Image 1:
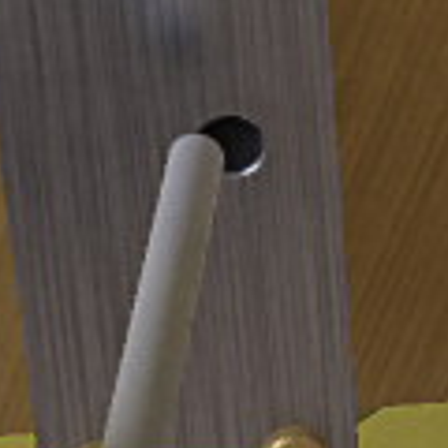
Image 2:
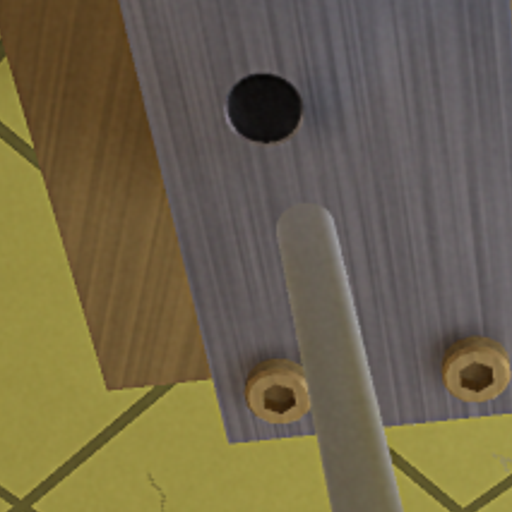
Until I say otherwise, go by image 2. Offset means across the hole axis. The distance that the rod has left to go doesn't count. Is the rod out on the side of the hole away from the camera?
Yes
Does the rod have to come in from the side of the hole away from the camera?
Yes
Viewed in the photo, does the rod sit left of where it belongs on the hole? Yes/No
No
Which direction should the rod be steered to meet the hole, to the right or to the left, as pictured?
It should be steered to the left.
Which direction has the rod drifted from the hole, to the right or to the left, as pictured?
It has drifted to the right.
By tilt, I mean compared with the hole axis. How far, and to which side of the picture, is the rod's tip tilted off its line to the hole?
8.1° to the left
